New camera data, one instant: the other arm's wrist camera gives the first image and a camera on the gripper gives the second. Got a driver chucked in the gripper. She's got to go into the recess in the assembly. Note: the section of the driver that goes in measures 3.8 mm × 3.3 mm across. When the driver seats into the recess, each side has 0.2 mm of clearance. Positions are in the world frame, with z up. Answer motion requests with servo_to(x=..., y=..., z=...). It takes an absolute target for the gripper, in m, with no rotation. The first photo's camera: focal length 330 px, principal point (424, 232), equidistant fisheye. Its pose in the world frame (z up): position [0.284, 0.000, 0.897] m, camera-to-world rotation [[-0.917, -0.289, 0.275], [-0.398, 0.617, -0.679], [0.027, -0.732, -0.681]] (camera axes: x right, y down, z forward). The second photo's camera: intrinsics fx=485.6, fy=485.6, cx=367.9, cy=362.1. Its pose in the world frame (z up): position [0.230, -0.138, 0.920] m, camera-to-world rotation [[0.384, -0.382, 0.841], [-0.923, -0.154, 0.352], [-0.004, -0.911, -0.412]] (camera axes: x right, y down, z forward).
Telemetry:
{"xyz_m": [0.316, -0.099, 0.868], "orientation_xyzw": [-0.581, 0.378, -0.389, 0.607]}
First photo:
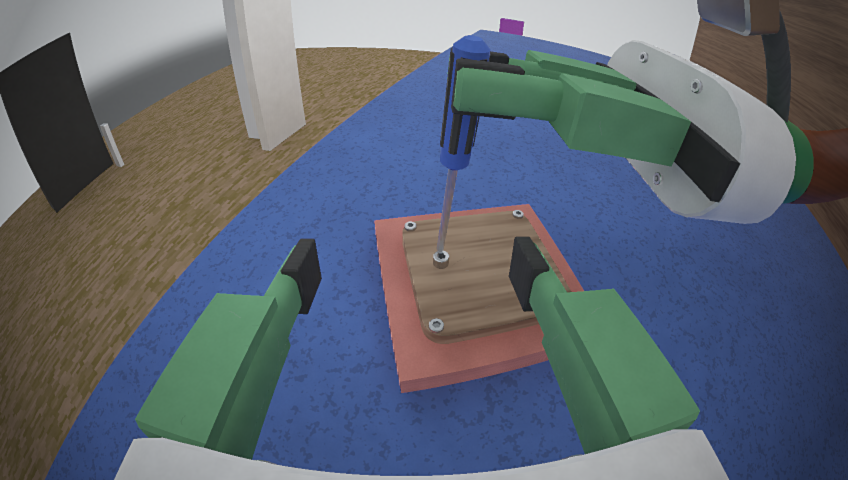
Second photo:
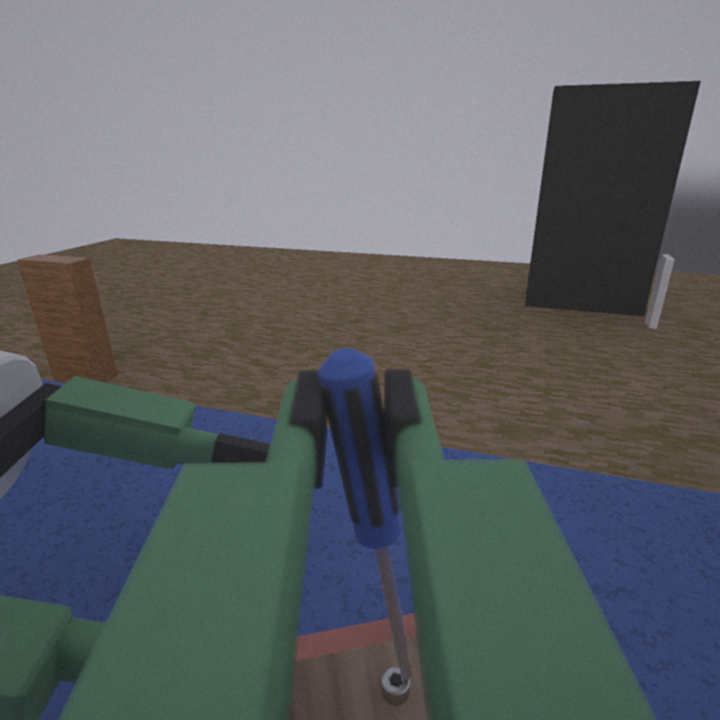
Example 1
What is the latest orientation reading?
[-0.581, 0.378, -0.389, 0.607]
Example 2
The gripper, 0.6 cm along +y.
servo_to(x=0.316, y=-0.093, z=0.868)
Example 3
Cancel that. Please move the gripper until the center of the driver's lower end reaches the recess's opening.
servo_to(x=0.314, y=-0.096, z=0.867)
